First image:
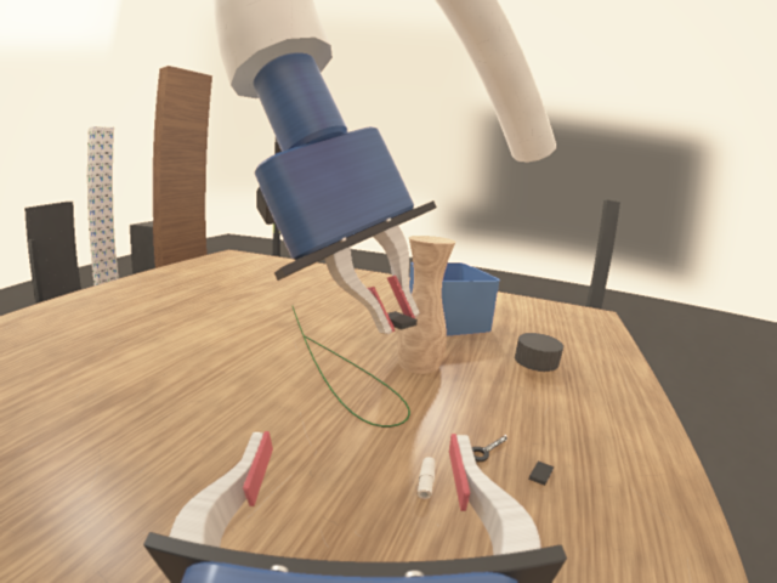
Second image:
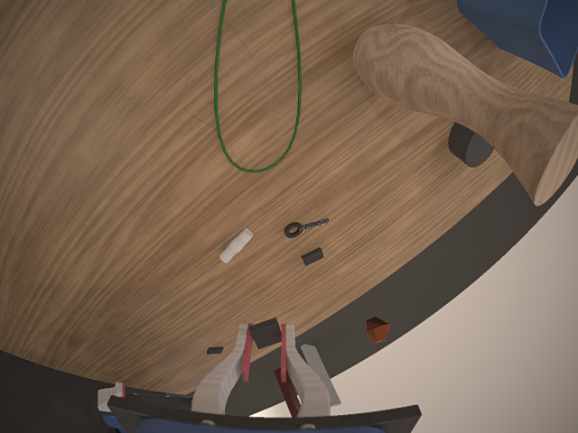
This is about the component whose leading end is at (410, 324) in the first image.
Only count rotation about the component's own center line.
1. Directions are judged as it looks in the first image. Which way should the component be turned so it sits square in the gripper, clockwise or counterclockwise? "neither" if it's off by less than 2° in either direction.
counterclockwise
